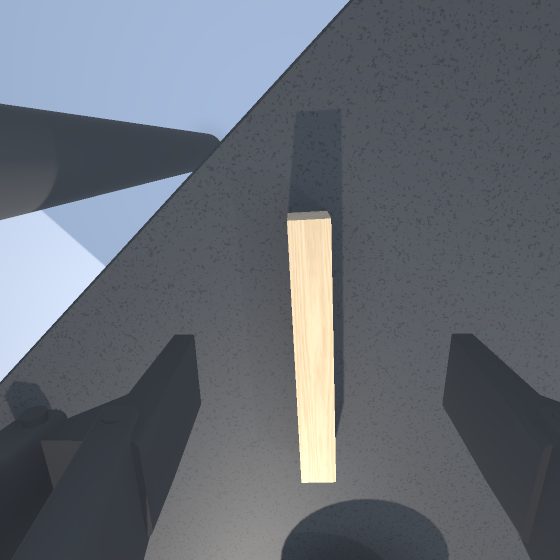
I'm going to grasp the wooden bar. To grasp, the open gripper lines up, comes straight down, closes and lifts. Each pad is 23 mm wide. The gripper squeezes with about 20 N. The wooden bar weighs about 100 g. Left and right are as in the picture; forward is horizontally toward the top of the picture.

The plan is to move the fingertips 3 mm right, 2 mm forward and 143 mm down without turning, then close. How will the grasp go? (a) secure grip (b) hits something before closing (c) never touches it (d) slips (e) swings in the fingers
c

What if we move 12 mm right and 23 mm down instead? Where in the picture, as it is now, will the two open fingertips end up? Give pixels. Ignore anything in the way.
(248, 335) and (457, 334)

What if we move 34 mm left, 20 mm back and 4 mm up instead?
(84, 434) and (321, 435)
